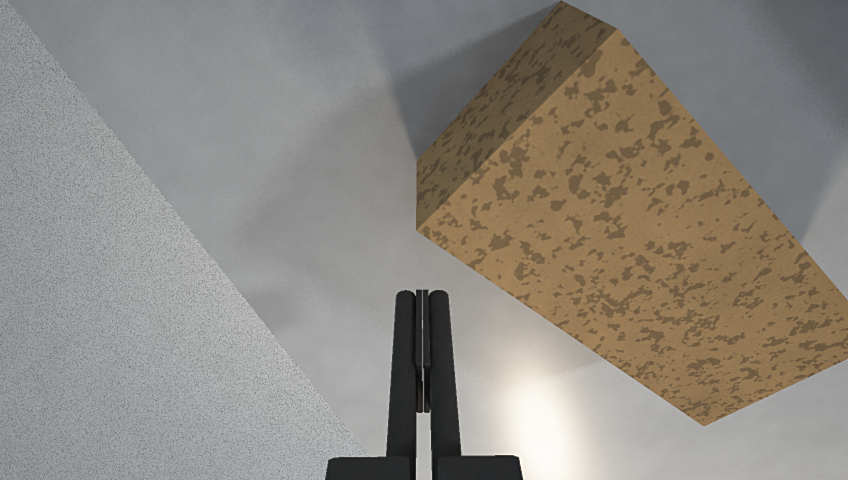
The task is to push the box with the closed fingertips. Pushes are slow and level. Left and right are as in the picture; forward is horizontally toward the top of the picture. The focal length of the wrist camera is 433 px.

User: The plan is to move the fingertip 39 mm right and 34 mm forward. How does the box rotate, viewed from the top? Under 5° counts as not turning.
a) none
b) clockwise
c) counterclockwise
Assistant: b

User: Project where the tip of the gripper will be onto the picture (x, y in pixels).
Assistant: (555, 230)

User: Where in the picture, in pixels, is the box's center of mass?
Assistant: (644, 249)
